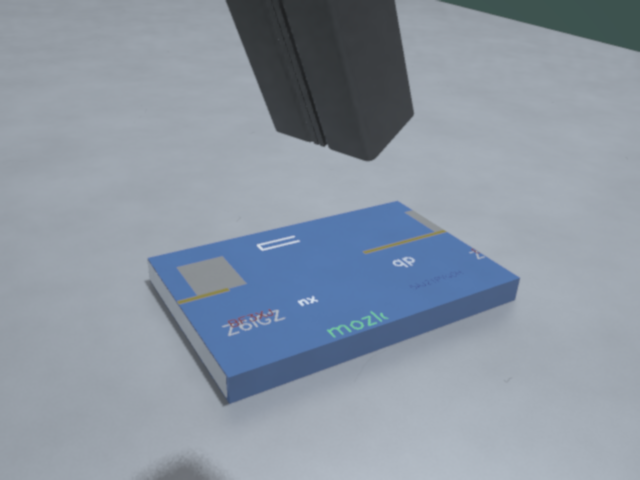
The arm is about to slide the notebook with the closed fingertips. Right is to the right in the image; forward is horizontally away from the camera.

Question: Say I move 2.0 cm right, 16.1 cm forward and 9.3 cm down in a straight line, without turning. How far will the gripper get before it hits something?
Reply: All the way
